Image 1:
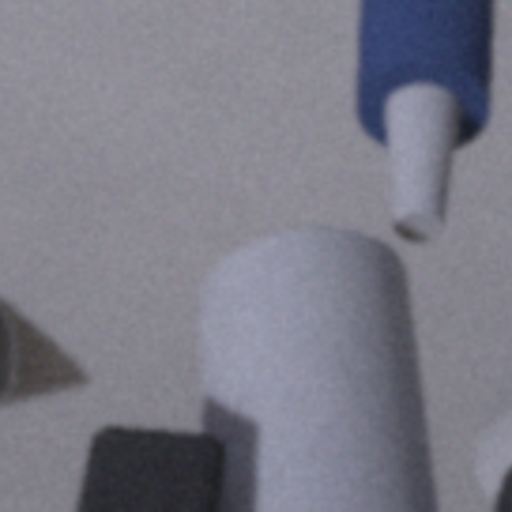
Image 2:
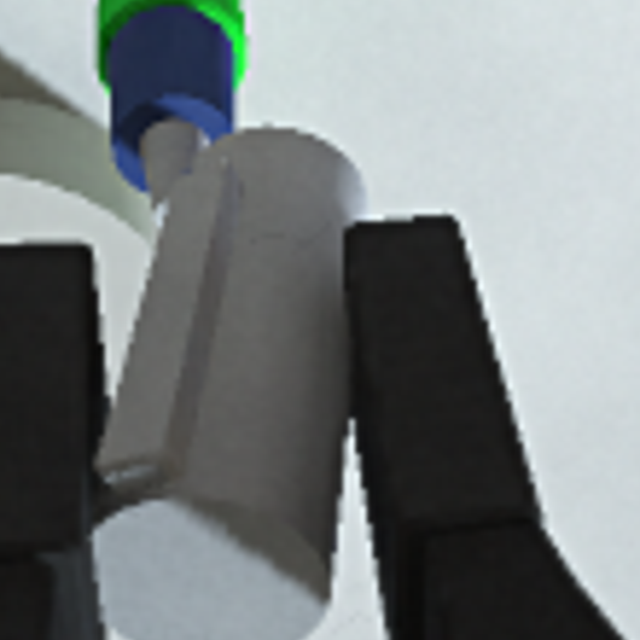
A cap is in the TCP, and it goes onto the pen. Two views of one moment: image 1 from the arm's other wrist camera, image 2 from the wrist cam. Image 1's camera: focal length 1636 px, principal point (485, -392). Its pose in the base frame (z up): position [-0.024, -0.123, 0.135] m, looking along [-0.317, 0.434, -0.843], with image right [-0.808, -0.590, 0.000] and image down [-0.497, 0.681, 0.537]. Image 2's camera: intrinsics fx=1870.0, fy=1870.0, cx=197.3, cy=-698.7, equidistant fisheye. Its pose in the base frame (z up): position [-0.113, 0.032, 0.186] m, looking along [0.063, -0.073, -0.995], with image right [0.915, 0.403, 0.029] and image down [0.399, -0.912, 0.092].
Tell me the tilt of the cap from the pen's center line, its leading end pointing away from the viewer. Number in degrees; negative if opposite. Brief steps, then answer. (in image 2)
If it were straight, the cap would be seen about 33° from end-on
It's seen about 34° from end-on
Its tail end leans 34 - 33 = 1° away from the viewer, so its leading end points toward the viewer
So: -1

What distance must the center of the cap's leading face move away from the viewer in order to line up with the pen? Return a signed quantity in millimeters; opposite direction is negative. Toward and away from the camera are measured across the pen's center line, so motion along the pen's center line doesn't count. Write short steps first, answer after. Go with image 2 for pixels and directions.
Image 2: leading end at (273, 202), pen at (176, 216)
Image 1: leading end at (304, 289), pen at (418, 228)
Let g be the gap along the axis, d the offset away from image 2's camera, and s the offset to the right in image 2
s ≈ 7.4 mm
In image 2 it looks -0.7 mm out along the axis: 0.55 g + 0.83 d - 0.04 s = -0.7
In image 1 it looks 4.1 mm out along the axis: 0.8 g - 0.59 d - 0.06 s = 4.1
Solving: g = 3.6 mm, d = -2.9 mm
So: 2.9

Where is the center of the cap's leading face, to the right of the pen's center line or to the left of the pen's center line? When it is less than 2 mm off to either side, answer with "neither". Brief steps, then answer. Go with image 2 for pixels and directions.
Leading end at (273, 202), pen at (176, 216)
Gap along the axis ≈ 3.6 mm
Pushed straight on, it lands at (270, 178)
Its miss has a component of 96.7 px to the right
Scale that way ≈ 13.15 px/mm
Offset = 96.7 / 13.15 = 7.4 mm
So: right

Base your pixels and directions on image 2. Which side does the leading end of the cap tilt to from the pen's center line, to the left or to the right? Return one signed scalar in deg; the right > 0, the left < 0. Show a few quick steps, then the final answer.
Leading end at (273, 202)
30 mm back along its center line: (227, 460)
If it were straight, that would be at (305, 457)
The difference has a component of 78.3 px to the left
At about 16.61 px/mm, that's 78.3 / 16.61 = 4.7 mm
Its tail end leans asin(4.7 / 30) = 9° that way, so its leading end points to the right
So: 9
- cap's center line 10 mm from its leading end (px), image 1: (314, 429)
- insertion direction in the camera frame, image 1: [0.00, -0.54, 0.84]
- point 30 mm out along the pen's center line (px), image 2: (186, 463)
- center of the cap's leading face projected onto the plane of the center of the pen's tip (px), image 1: (309, 244)

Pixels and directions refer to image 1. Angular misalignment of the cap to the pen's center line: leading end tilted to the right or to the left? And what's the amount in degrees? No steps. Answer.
9° left
